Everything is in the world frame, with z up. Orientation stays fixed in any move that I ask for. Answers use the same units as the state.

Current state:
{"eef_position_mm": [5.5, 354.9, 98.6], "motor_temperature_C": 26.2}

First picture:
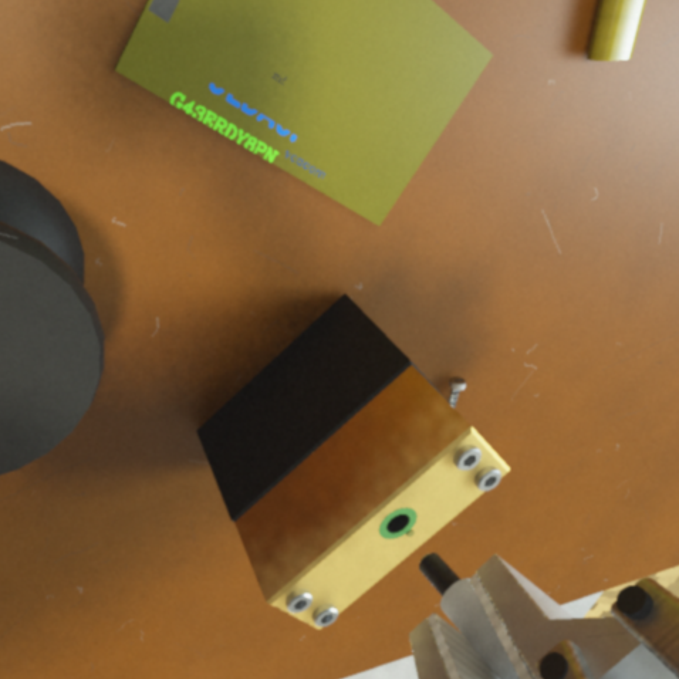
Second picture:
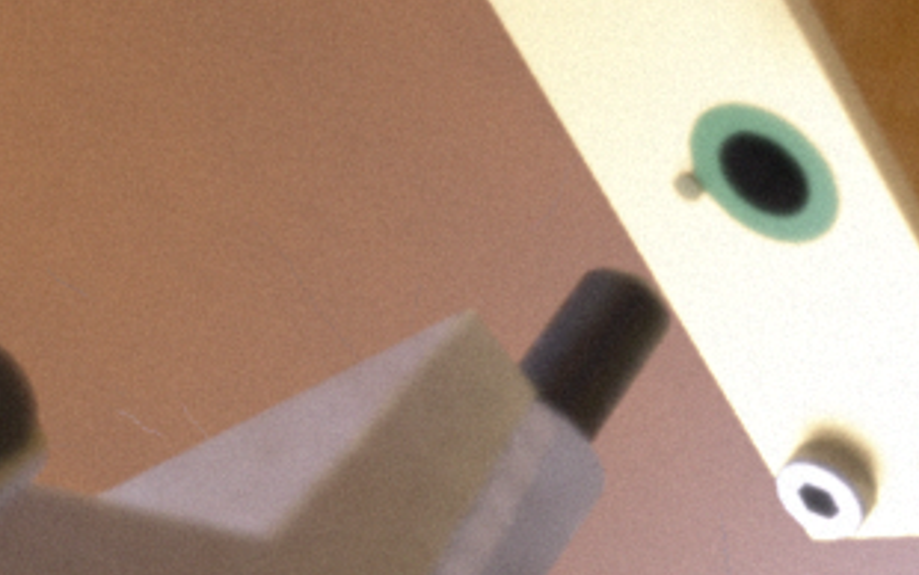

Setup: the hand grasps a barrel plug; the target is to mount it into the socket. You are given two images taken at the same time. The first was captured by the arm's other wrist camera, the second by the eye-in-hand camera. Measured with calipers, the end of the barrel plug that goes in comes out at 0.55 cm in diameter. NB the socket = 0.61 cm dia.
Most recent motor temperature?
26.2 C

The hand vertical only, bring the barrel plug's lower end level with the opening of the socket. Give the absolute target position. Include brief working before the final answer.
Now at [5.5, 354.9, 98.6]
Move by [0.0, 0.0, -10.3]
x: 5.5 + 0.0 = 5.5
y: 354.9 + 0.0 = 354.9
z: 98.6 - 10.3 = 88.3
Answer: [5.5, 354.9, 88.3]

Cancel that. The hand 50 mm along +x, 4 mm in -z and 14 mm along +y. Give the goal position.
[55.5, 368.9, 94.6]
